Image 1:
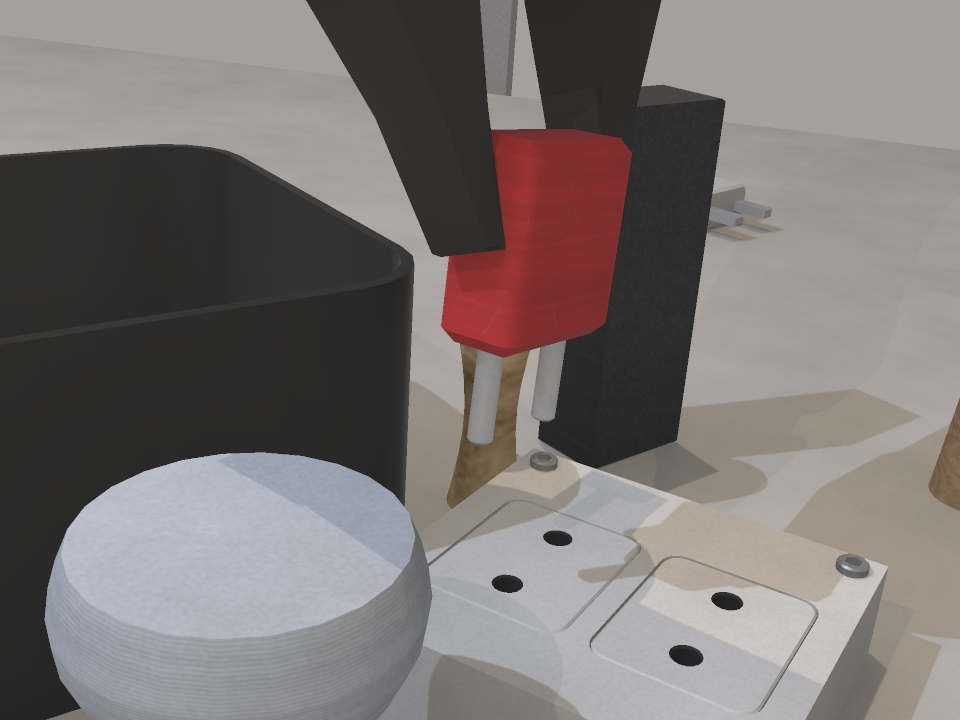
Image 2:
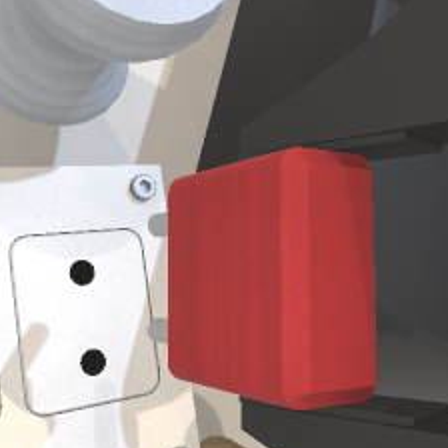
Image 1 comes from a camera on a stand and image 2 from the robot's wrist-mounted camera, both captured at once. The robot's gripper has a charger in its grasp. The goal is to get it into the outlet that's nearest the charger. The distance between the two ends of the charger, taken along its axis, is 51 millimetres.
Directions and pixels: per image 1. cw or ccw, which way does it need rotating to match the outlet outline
ccw
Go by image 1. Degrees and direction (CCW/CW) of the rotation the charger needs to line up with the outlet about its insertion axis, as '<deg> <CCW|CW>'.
5.6 CCW
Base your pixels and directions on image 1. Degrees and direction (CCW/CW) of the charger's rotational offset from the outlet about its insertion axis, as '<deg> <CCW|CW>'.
5.6 CW
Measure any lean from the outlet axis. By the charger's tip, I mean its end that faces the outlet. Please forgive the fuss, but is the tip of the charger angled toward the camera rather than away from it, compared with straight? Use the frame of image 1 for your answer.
Yes
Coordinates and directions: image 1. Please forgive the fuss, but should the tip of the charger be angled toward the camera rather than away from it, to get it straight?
No
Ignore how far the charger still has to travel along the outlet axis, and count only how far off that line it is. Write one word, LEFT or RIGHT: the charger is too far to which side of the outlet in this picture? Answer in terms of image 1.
LEFT
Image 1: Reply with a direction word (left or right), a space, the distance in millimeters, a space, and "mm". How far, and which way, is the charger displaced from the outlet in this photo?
left 5.8 mm
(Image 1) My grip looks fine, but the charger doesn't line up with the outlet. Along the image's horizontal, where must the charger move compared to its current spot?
To the right of it.
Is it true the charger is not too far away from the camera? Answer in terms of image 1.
Yes
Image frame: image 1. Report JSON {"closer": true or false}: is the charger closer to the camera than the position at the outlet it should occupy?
{"closer": true}
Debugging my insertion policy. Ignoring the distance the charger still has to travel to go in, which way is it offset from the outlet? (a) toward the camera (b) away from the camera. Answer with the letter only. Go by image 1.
a
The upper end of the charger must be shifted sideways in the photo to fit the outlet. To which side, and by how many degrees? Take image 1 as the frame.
Left, 2.9°
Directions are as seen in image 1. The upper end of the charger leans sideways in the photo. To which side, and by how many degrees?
Right, 2.9°
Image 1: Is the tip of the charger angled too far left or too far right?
Too far left
